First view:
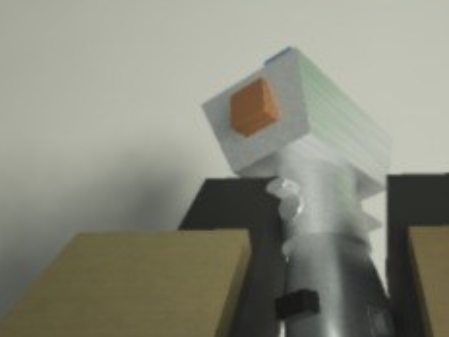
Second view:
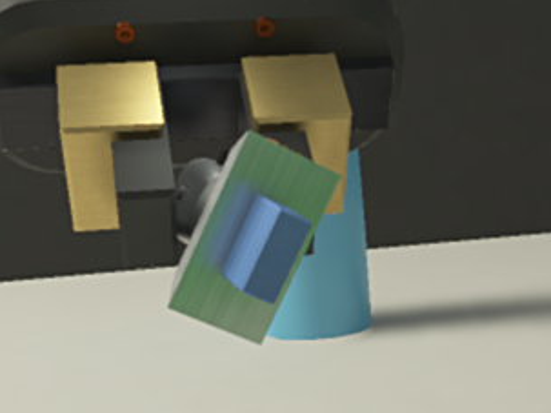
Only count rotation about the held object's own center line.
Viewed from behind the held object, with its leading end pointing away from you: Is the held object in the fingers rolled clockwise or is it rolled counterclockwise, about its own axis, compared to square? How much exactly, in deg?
29.5° counterclockwise
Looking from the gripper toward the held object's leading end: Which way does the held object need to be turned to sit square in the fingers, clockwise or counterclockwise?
clockwise
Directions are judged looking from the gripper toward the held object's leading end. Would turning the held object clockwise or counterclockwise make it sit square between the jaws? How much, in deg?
29.5° clockwise
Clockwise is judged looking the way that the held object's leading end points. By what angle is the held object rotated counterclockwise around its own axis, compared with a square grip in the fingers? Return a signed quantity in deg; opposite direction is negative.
29.5
